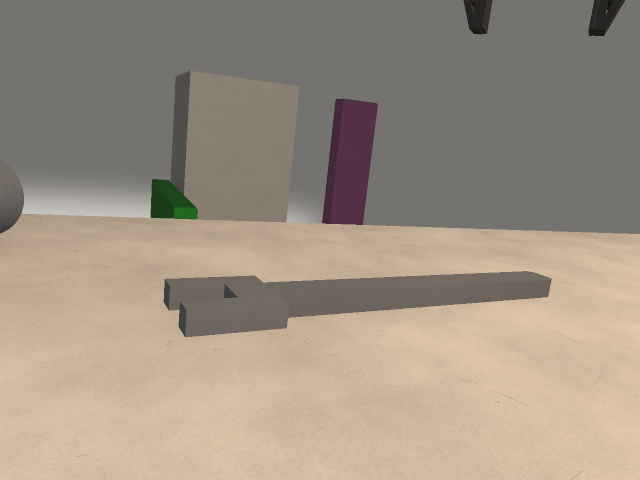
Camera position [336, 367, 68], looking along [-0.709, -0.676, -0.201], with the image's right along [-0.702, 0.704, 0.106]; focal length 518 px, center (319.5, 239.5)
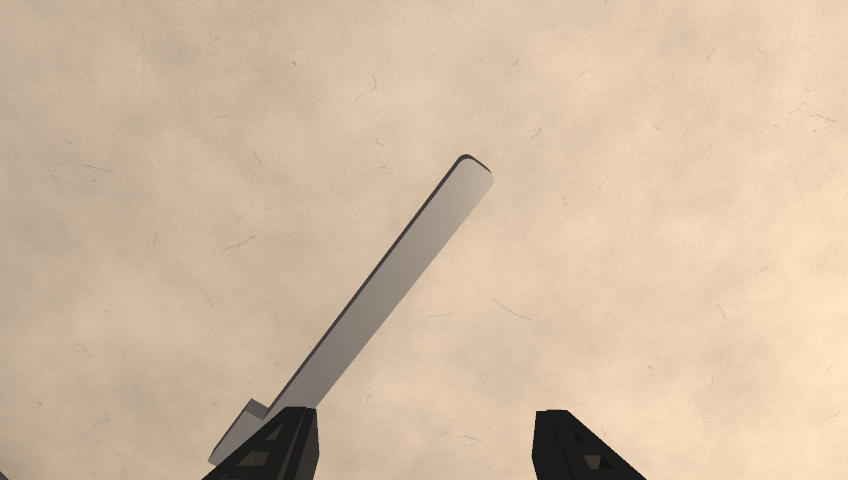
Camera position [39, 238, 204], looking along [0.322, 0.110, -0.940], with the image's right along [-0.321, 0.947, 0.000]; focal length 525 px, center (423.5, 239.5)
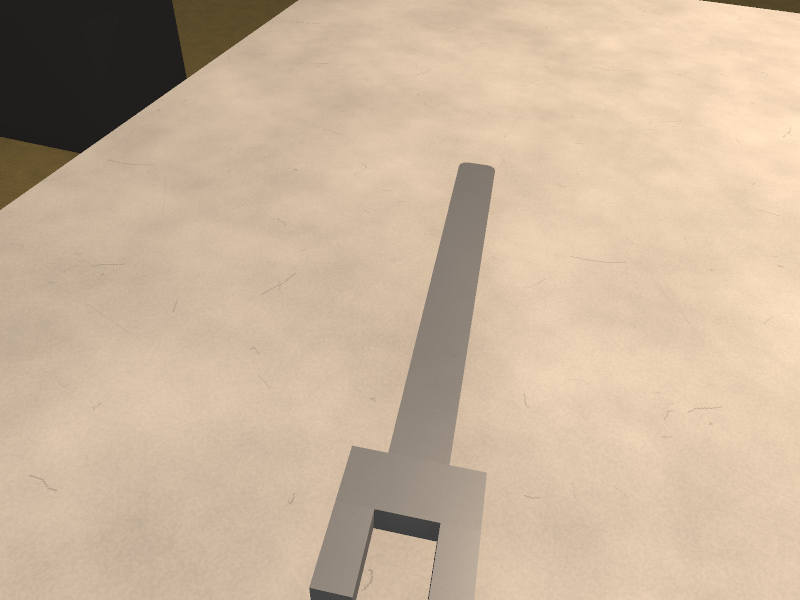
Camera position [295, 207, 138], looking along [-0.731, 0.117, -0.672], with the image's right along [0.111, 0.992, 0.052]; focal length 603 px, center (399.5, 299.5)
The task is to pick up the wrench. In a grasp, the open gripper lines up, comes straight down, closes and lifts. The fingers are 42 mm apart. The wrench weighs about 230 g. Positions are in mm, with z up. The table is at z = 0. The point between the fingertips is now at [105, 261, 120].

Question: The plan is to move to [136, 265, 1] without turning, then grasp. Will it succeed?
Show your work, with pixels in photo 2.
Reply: Open fingertips: [360, 299] and [458, 300]
Their height above the table: 1 mm
Way in: a finger hits the wrench at [353, 301].
Answer: No.

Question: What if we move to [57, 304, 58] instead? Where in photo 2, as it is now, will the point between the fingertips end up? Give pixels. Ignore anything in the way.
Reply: [621, 192]

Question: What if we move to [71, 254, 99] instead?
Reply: [443, 232]

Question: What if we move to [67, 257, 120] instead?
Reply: [475, 253]

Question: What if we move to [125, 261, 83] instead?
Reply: [402, 395]

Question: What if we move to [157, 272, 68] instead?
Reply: [404, 455]

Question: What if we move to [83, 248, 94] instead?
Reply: [400, 261]

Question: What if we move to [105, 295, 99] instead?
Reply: [556, 410]
